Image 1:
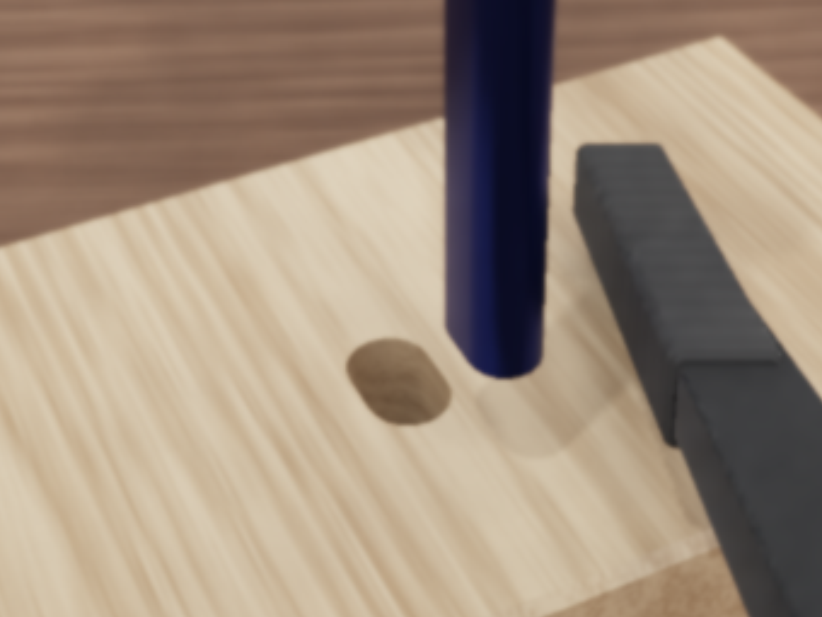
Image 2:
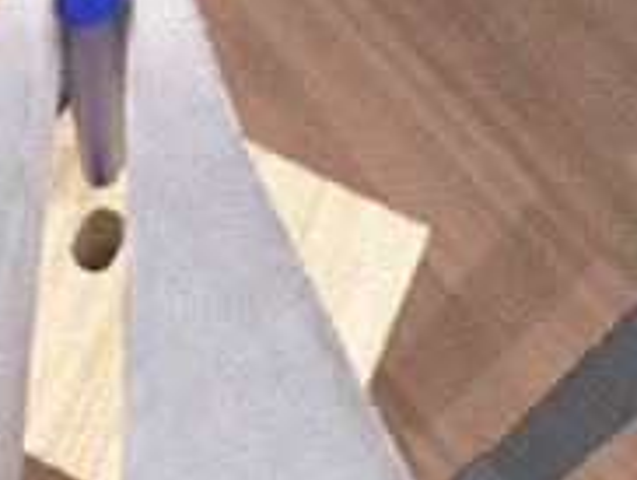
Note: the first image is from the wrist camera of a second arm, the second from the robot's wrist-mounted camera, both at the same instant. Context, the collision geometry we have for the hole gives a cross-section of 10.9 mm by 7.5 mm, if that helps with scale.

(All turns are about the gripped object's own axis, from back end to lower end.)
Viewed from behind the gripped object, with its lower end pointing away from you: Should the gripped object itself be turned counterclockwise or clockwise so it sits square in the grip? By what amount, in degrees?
27.6° counterclockwise
